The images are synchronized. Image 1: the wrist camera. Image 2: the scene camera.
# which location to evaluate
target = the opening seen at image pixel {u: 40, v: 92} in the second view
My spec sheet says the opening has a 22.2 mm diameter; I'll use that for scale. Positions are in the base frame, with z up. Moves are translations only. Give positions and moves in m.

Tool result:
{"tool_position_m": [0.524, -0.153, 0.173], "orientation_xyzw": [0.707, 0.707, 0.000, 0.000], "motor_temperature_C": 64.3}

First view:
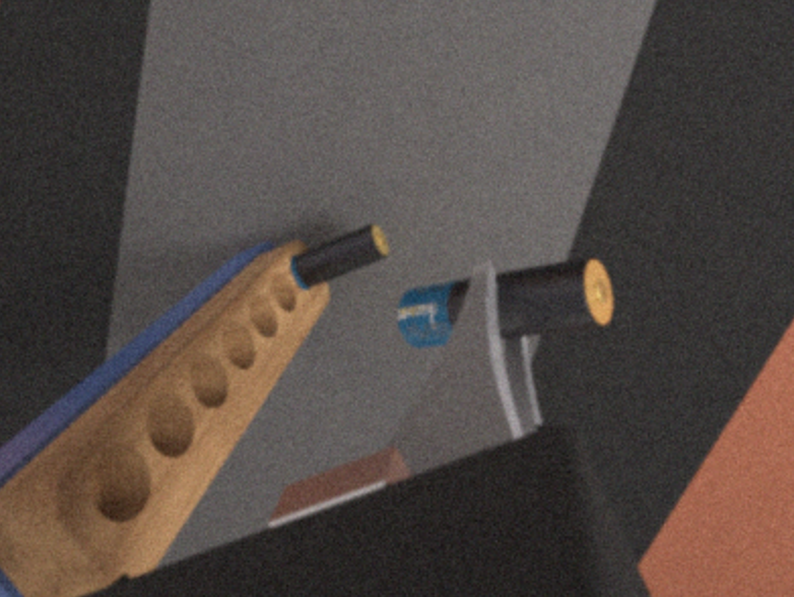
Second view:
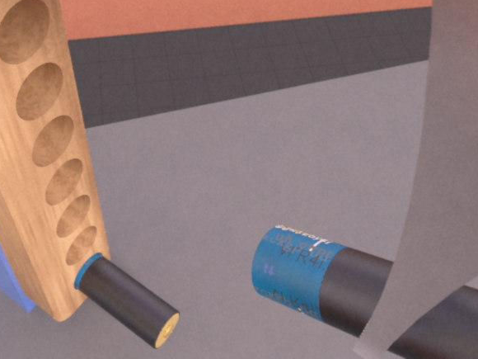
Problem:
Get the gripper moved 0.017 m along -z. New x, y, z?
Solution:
[0.524, -0.153, 0.156]

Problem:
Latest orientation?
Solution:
[0.707, 0.707, 0.000, 0.000]
